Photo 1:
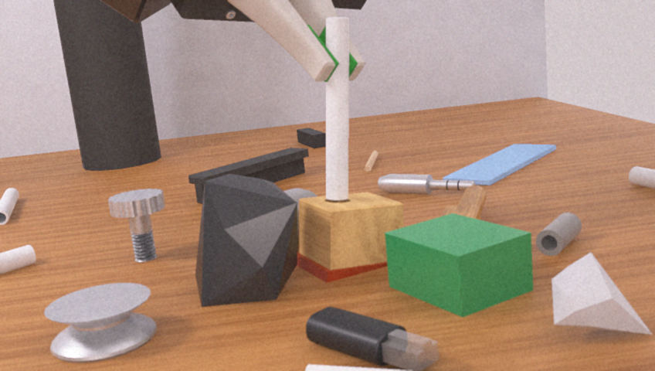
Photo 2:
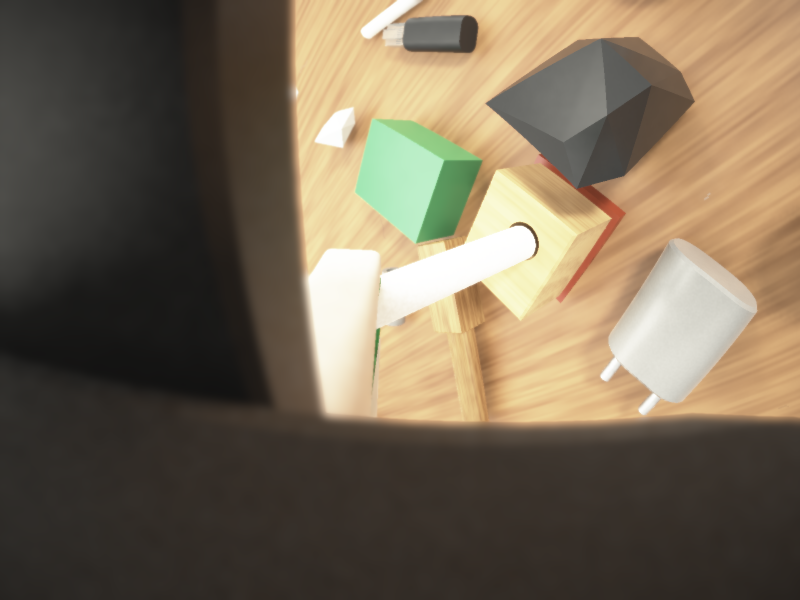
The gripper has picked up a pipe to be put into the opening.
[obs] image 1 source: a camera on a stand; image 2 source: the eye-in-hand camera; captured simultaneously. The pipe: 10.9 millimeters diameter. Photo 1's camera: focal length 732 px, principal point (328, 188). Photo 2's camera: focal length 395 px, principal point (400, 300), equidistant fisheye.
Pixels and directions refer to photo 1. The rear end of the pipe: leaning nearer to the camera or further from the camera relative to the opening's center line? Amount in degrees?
0°
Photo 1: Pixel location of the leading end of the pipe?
(337, 197)
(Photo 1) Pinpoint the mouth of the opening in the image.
(337, 200)
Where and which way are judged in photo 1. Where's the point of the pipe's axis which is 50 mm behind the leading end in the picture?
(337, 94)
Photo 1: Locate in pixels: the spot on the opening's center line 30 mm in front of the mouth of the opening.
(337, 138)
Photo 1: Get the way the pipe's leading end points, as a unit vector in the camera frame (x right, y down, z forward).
[0.00, 0.98, 0.17]
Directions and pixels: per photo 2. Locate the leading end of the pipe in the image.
(521, 242)
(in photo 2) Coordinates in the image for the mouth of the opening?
(522, 241)
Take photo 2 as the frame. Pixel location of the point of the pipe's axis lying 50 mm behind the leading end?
(396, 294)
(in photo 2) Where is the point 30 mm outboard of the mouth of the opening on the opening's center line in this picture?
(458, 267)
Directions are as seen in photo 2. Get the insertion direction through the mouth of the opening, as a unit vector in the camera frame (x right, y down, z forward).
[0.77, -0.33, 0.54]
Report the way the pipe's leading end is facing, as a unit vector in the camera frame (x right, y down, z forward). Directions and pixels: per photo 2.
[0.77, -0.33, 0.54]
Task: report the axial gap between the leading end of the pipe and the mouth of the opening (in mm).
1 mm
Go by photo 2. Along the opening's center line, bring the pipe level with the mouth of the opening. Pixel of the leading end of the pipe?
(523, 241)
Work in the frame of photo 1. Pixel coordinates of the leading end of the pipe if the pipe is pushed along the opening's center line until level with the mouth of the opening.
(337, 200)
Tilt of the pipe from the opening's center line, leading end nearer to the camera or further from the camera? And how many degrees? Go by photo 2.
0°
